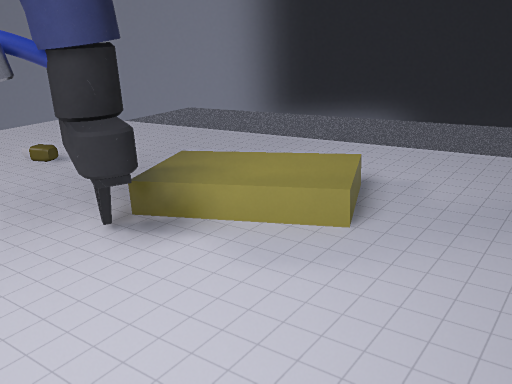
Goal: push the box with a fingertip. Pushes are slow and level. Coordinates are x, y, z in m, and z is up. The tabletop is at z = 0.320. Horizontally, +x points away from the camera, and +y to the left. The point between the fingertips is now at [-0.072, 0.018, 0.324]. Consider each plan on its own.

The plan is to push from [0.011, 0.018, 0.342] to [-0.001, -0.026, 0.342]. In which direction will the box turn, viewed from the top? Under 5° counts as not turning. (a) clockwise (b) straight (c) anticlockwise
b

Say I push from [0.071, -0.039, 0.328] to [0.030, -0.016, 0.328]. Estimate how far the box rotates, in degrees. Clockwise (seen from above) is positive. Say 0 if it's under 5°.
-16

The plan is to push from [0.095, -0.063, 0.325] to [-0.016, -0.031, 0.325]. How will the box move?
It slides, and turns counterclockwise by about 35° (seen from above).

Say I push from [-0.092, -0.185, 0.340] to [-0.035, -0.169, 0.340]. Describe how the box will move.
It slides, and turns counterclockwise by about 15° (seen from above).

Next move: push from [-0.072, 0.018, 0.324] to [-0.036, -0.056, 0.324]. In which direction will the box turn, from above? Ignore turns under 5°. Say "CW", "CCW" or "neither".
CW

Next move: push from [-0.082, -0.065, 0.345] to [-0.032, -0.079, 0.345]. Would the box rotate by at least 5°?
Yes

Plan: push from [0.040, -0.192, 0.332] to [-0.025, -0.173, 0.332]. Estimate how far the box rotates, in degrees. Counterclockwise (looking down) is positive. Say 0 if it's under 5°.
-18

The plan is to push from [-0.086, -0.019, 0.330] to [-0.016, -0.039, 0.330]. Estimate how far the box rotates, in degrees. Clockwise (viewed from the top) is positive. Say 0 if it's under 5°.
22

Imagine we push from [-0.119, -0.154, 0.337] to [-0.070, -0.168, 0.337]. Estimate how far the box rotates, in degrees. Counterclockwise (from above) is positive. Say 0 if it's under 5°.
13

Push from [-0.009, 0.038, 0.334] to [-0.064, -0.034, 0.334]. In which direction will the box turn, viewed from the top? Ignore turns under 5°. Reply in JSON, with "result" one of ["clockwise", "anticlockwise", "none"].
{"result": "anticlockwise"}

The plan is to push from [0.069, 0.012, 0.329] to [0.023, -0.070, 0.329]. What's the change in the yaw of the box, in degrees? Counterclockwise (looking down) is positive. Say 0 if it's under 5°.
-9

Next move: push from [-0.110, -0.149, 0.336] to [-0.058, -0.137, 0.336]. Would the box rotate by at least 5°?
Yes.
